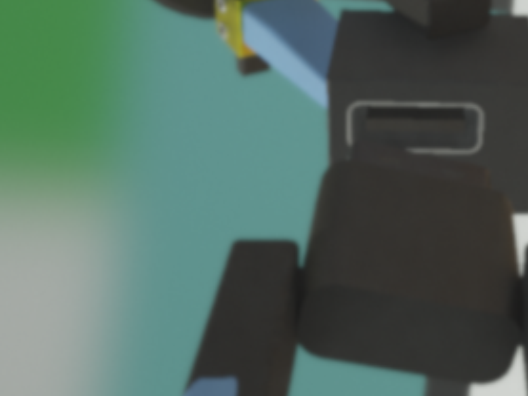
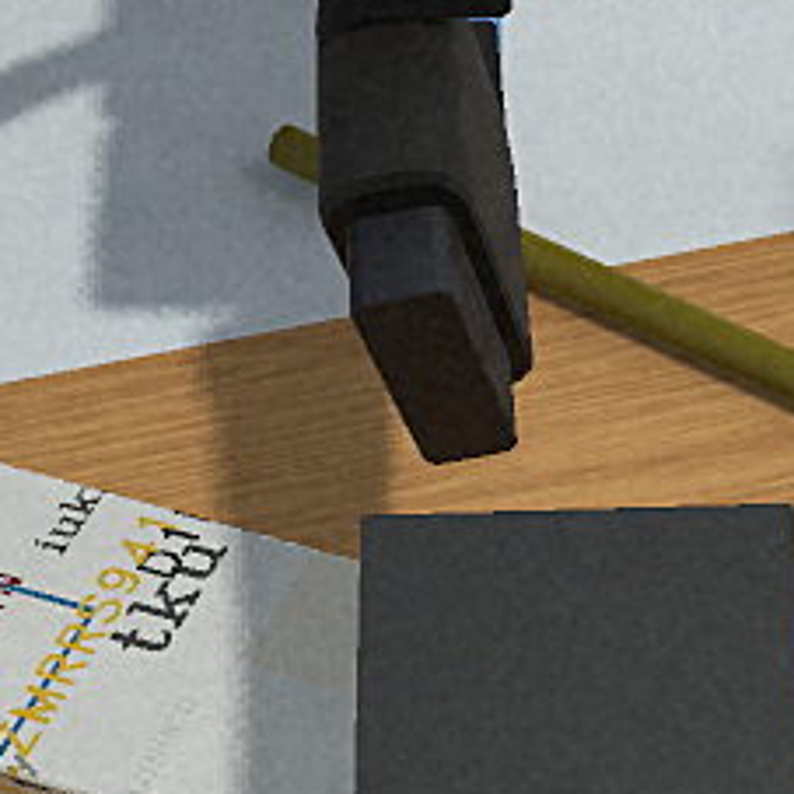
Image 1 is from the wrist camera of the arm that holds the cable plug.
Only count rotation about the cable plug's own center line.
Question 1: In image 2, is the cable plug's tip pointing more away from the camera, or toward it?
toward
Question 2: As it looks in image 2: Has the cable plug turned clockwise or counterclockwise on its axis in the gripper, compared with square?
counterclockwise
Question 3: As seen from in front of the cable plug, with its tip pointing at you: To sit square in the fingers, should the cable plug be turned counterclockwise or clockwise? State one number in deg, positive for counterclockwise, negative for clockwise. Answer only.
-13
